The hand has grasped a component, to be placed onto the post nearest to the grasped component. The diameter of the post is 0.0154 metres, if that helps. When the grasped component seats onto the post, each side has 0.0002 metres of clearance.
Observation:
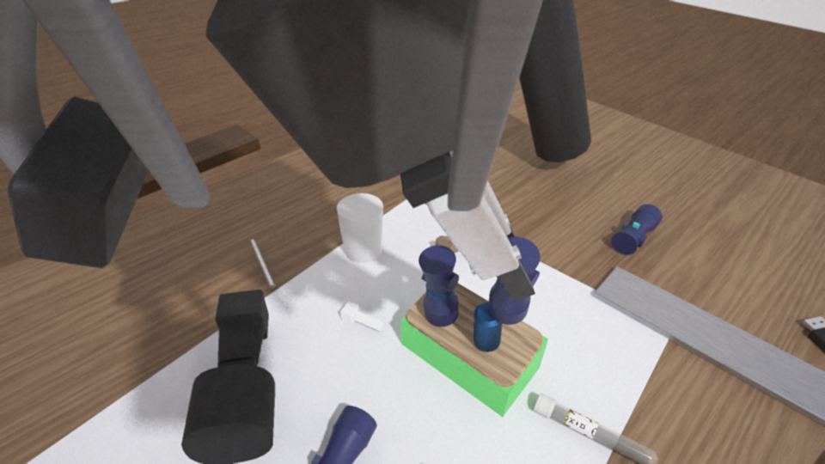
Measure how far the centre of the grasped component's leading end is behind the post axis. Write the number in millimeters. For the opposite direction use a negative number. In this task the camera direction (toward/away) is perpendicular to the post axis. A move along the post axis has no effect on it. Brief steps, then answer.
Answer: Leading end at (508, 306), post at (488, 312)
Gap along the axis ≈ 1.5 mm
Pushed straight on, it lands at (508, 308)
Its miss has a component of 6.2 px away from the viewer
Scale that way ≈ 1.6 px/mm
Offset = 6.2 / 1.6 = 3.9 mm
=> 3.9

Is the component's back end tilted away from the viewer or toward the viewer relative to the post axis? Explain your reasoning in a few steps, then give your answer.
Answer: Leading end at (508, 306)
10 mm back along its center line: (509, 298)
If it were straight, that would be at (509, 295)
The difference has a component of 2.2 px toward the viewer
At about 1.61 px/mm, that's 2.2 / 1.61 = 1.4 mm
Its back end leans asin(1.4 / 10) = 8° that way, so its leading end points away from the viewer
=> Toward

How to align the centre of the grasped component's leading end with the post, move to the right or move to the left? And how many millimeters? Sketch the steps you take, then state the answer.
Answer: Leading end at (508, 306), post at (488, 312)
Gap along the axis ≈ 1.5 mm
Pushed straight on, it lands at (508, 308)
Its miss has a component of 19.2 px to the right
Scale that way ≈ 1.92 px/mm
Offset = 19.2 / 1.92 = 10.0 mm
=> Left, 10.0 mm

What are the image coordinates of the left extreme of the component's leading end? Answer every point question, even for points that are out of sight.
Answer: (488, 304)

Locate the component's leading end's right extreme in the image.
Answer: (528, 308)

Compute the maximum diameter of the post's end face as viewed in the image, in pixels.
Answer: 22 px

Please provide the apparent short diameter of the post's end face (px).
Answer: 18 px

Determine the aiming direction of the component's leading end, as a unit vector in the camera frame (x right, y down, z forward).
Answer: [0.09, 0.57, 0.82]

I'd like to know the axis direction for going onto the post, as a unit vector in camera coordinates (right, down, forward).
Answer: [0.09, 0.68, 0.73]
